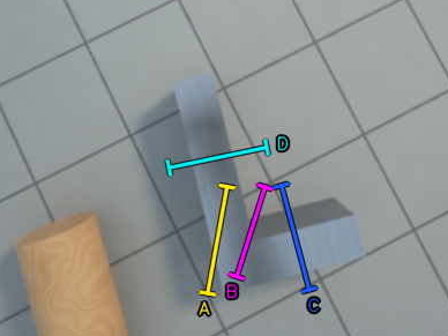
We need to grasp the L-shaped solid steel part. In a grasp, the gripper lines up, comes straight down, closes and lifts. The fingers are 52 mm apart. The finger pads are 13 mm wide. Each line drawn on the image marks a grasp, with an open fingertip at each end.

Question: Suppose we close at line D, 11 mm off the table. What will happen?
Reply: It's held firmly, and lifts cleanly.
